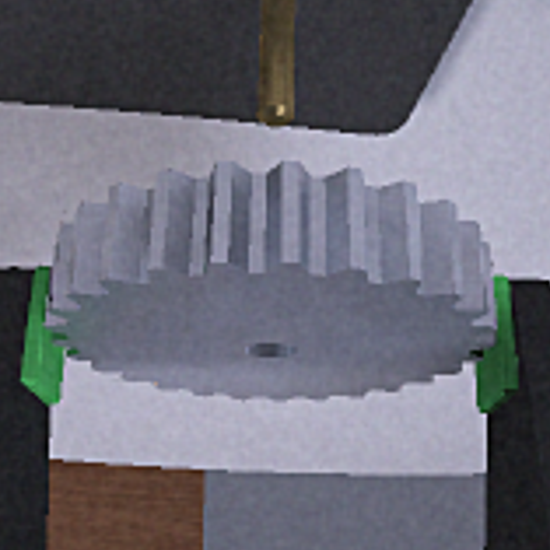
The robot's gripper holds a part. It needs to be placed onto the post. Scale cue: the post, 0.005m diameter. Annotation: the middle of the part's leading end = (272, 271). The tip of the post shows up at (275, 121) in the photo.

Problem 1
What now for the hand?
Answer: It's lined up and straight, so guide it straight on.
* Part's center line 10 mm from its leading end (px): (270, 350)
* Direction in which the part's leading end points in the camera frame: [0.02, -0.91, 0.41]
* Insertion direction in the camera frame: [0.02, -0.91, 0.41]
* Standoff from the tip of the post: 21 mm
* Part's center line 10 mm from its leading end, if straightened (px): (270, 350)
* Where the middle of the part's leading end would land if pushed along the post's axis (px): (275, 122)
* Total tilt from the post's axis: 0.1°
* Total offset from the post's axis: 0 mm
